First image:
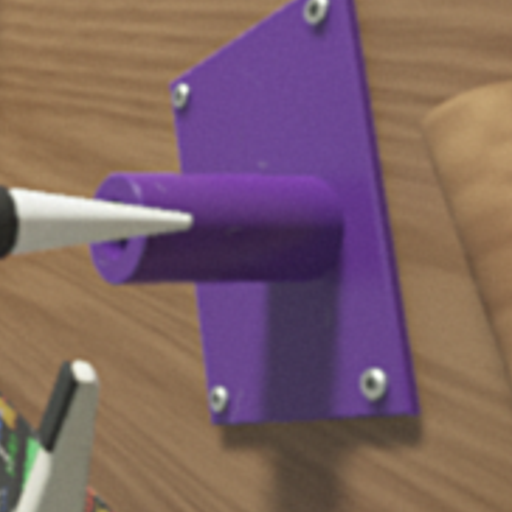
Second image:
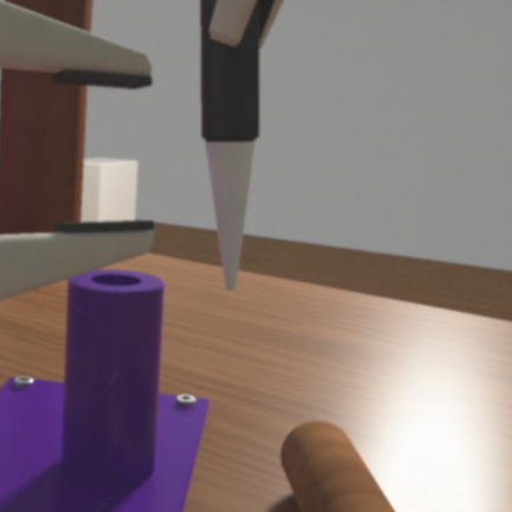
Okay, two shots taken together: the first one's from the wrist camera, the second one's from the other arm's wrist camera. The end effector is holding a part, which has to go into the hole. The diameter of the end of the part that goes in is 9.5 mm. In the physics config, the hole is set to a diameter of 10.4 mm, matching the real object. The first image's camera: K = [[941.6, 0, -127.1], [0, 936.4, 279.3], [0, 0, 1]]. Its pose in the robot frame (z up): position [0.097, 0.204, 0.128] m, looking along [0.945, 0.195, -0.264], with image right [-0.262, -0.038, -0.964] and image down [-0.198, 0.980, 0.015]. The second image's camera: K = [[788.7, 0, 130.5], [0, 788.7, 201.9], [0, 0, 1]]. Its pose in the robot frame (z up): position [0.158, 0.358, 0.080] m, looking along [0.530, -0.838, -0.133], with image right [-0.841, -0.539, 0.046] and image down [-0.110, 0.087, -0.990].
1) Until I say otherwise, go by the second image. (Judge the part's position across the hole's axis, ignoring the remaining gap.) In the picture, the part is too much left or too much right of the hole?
Too much right
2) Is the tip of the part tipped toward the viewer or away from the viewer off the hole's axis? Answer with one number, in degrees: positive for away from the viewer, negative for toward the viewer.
-1
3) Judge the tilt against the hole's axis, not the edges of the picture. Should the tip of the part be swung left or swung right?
It should be swung left.
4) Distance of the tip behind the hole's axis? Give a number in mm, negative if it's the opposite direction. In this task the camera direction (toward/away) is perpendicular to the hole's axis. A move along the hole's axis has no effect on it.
-7.3
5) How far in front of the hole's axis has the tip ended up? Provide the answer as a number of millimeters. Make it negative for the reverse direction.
7.3
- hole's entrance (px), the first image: (114, 229)
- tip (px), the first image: (187, 222)
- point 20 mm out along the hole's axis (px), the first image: (9, 229)
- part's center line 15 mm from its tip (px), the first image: (94, 222)
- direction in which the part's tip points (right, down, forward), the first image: [0.98, -0.01, 0.20]
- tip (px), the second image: (230, 289)
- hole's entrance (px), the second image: (116, 279)
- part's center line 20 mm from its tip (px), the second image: (230, 186)
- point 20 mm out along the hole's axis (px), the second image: (120, 182)
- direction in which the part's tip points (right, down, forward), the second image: [0.02, 0.99, 0.11]
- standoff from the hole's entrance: 1.3 mm
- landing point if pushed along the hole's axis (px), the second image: (230, 295)
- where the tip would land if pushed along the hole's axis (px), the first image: (194, 222)
